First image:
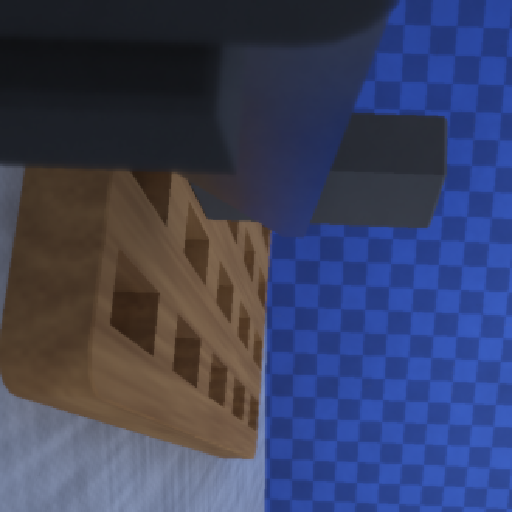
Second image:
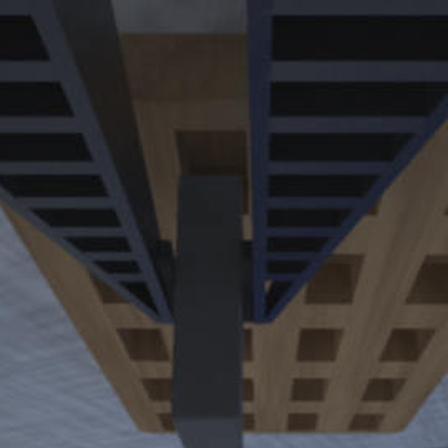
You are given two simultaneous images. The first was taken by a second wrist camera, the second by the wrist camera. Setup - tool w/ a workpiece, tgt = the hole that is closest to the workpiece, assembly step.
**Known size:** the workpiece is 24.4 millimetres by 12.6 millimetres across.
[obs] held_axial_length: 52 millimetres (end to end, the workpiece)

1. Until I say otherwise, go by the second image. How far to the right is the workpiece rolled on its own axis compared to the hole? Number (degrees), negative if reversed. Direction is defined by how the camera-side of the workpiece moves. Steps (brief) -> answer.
Across its leading end, its midline runs from [188, 211] to [239, 212]
Matched to the hole, that would run from [188, 211] to [239, 212]
So it's rolled about 0°
=> 0
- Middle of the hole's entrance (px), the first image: [152, 168]
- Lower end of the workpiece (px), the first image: [195, 167]
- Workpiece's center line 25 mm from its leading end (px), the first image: [312, 172]
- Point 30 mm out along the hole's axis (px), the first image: [291, 173]
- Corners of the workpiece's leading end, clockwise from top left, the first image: [184, 111], [209, 170], [205, 215], [179, 163]
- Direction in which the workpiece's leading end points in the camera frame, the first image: [-1.00, -0.04, 0.01]
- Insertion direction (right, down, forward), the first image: [-1.00, -0.04, 0.01]
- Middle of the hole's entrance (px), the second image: [215, 176]
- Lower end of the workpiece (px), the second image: [214, 212]
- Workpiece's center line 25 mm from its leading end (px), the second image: [212, 317]
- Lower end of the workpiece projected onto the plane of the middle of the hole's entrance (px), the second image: [214, 173]
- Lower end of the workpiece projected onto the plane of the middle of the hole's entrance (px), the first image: [151, 165]

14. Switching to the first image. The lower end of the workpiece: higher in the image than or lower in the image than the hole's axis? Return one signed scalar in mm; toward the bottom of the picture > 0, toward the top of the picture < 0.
-0.5

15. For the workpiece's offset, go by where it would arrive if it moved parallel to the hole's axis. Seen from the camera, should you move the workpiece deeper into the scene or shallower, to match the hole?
Deeper

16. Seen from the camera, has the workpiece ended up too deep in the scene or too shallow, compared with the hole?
Too shallow
